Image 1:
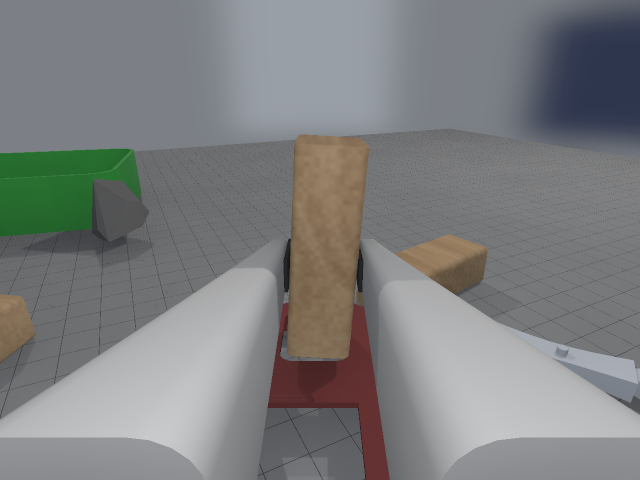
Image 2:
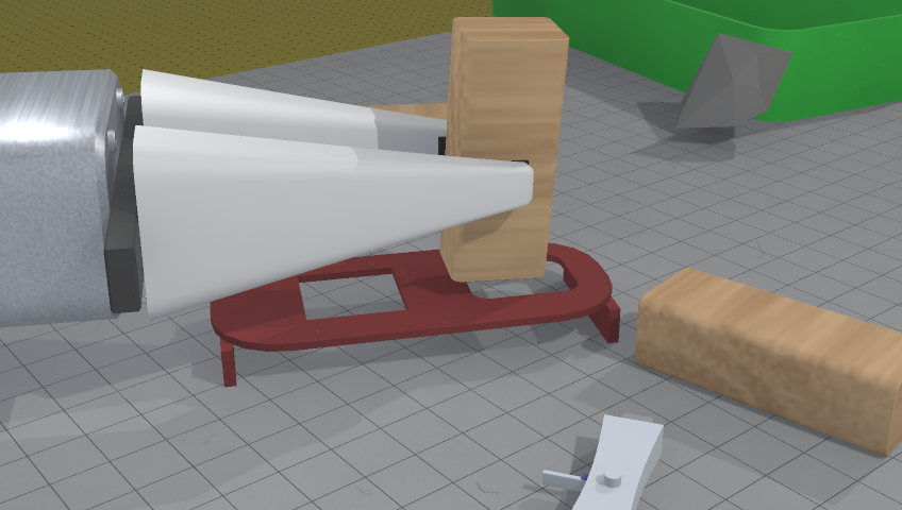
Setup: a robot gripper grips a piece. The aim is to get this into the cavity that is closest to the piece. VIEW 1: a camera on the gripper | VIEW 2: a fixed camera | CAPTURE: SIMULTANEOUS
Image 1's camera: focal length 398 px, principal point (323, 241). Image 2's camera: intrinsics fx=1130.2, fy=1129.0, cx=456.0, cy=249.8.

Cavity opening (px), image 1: (314, 334)
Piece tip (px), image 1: (318, 335)
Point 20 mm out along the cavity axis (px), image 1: (314, 285)
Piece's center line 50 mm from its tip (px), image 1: (327, 191)
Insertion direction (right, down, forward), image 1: [0.00, 0.92, 0.39]
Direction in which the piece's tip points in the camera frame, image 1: [-0.06, 0.94, 0.34]
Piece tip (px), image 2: (491, 263)
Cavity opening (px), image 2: (518, 275)
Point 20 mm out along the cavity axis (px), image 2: (519, 208)
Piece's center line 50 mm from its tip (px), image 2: (505, 86)
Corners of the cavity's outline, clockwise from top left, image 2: (456, 263), (556, 253), (582, 288), (475, 300)
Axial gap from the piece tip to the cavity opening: 5.2 mm
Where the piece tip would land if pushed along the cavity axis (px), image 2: (491, 280)
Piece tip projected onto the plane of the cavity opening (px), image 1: (318, 347)
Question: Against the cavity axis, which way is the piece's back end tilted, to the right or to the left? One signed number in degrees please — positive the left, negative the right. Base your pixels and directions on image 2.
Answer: -3.7
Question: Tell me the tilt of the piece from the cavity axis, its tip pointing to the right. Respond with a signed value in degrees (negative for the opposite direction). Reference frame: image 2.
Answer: -3.7
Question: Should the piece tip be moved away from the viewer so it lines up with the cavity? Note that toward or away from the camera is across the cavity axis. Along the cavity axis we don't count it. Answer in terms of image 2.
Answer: Yes
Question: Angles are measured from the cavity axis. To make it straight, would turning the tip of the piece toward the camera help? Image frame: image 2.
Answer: Yes
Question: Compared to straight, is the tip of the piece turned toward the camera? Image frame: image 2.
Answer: No
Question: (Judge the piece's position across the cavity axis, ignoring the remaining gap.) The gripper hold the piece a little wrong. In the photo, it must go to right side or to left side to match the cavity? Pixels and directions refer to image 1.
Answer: Left side
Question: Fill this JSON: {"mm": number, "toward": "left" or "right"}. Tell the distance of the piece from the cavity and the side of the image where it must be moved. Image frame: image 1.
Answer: {"mm": 1.1, "toward": "left"}
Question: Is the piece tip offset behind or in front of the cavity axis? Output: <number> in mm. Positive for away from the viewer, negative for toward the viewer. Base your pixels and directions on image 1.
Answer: -7.9
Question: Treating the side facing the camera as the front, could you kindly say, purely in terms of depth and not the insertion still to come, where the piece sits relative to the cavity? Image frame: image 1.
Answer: In front of it
